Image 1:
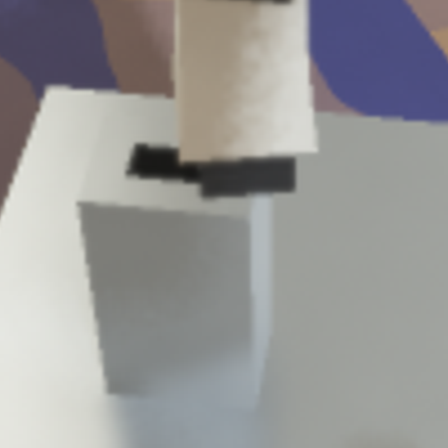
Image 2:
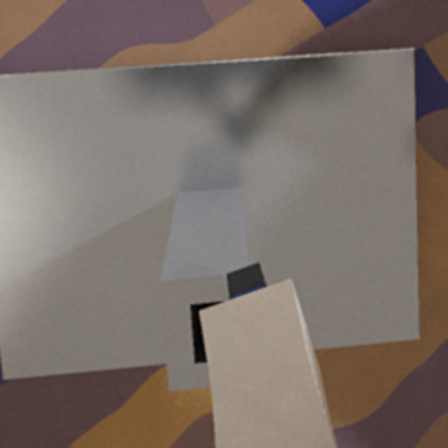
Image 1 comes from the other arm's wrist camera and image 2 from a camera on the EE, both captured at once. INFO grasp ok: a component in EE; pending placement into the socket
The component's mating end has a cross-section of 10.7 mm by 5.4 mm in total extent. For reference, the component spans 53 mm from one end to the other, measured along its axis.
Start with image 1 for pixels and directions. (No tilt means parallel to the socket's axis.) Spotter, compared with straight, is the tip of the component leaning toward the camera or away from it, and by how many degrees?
Away from the camera, 3°

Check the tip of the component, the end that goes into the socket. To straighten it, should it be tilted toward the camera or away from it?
Toward the camera

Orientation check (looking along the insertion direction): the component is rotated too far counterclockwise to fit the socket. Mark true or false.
True

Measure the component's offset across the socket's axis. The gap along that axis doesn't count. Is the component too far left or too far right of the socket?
right

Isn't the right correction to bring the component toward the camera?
No

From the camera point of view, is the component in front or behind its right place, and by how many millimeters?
In front, 9.7 mm
